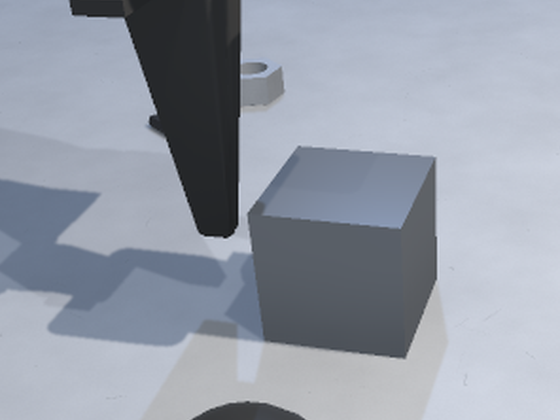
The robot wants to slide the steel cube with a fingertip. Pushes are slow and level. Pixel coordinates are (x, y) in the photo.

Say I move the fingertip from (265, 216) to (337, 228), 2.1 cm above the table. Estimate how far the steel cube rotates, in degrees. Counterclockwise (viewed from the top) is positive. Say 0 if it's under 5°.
-22
